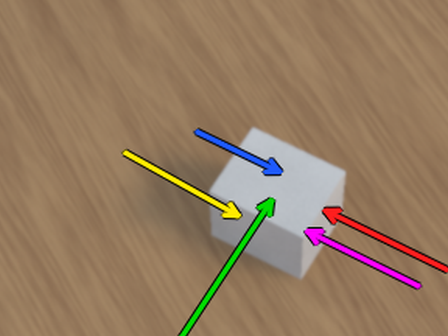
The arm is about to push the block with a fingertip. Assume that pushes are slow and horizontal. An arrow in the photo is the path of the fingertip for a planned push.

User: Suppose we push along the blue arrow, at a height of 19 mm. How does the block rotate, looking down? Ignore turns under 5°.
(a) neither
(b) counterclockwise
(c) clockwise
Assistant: c
